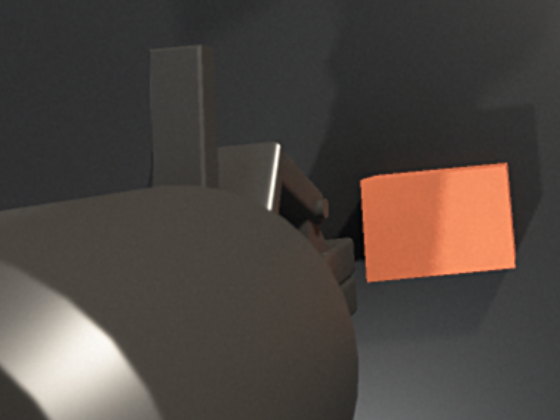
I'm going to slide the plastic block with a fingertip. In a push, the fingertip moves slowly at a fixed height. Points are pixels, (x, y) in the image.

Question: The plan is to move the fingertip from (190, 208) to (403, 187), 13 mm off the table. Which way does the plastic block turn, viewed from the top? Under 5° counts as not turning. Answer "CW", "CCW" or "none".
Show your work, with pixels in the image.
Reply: In the image, it goes mostly right.
The center of mass is at (441, 219).
The push's line passes above the center of mass.
Pushing right, above the center of mass, turns it clockwise.
Answer: CW
